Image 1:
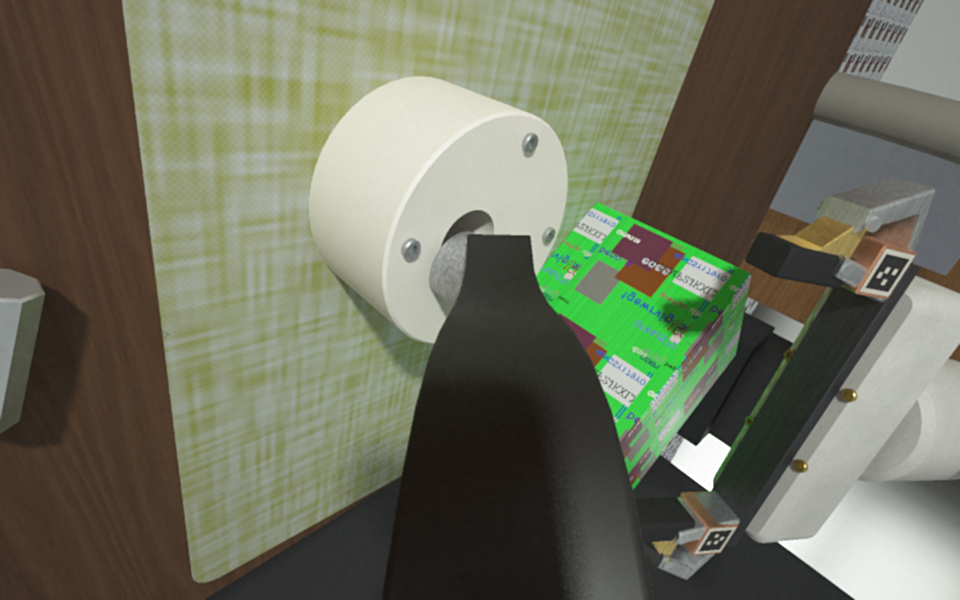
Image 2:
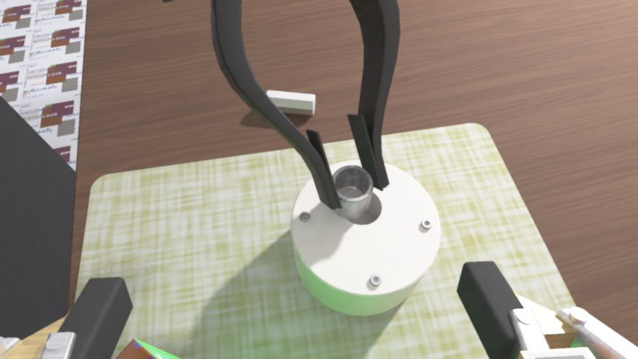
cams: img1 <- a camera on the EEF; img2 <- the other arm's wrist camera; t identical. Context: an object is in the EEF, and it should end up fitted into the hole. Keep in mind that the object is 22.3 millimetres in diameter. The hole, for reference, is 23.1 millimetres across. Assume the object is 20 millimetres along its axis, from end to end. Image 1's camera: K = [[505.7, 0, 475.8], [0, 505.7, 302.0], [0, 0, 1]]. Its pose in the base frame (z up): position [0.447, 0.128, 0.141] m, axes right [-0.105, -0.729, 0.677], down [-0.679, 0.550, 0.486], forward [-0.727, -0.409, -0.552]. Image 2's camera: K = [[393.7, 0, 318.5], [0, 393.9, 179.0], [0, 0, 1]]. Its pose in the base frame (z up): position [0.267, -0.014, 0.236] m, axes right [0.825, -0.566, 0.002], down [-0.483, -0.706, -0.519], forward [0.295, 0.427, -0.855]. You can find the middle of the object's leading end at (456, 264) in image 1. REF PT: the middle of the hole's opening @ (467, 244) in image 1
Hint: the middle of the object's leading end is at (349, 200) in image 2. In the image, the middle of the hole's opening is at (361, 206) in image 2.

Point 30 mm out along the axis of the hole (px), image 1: (538, 289)
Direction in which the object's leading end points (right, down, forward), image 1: [-0.69, -0.48, 0.54]
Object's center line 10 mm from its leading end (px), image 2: (350, 191)
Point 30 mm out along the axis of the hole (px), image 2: (366, 177)
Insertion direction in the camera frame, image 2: [0.00, 0.52, 0.85]
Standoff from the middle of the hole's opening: 1 mm
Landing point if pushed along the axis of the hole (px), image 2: (349, 201)
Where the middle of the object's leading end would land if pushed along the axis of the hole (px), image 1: (454, 262)

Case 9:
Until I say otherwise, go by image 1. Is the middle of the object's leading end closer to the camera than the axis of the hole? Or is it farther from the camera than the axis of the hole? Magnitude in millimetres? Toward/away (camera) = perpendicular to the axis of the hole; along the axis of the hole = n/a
0 mm

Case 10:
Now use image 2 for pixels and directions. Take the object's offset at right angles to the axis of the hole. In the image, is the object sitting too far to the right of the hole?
No

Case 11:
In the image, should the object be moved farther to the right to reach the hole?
Yes

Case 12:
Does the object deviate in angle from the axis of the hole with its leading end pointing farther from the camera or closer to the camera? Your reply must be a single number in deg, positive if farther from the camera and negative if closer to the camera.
1

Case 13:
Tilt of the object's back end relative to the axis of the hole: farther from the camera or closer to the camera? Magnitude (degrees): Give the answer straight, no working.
1° closer
